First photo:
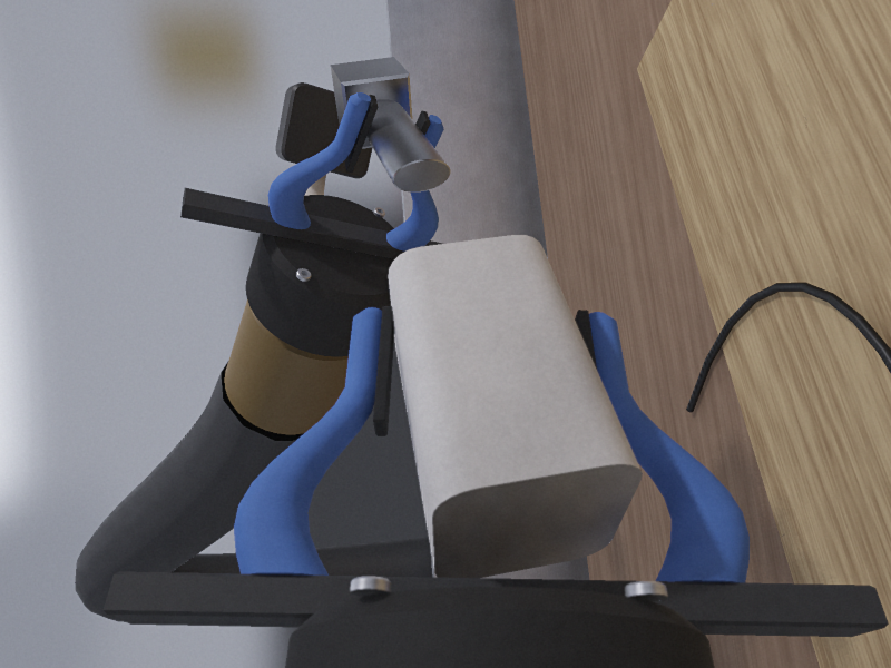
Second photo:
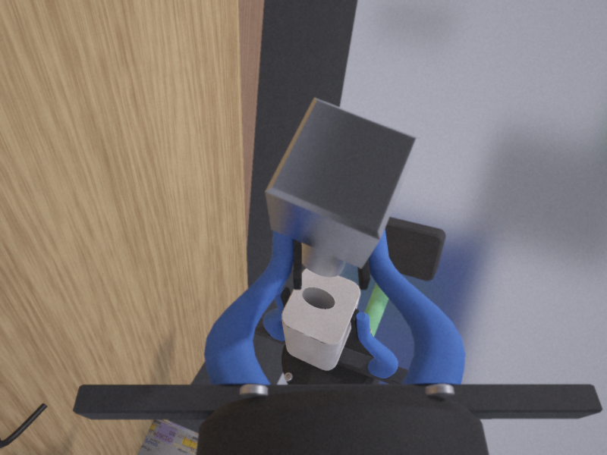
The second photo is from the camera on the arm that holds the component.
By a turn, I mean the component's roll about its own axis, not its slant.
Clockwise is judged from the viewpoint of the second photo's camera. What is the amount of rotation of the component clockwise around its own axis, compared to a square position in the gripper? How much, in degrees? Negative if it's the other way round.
24.2
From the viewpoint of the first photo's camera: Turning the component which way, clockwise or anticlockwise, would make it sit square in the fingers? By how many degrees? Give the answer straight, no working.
Clockwise, 24.2°
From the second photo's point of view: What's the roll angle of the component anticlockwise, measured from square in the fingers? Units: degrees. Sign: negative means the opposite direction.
-24.2
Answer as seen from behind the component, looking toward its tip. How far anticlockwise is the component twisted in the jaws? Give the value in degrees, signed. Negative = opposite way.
-24.2
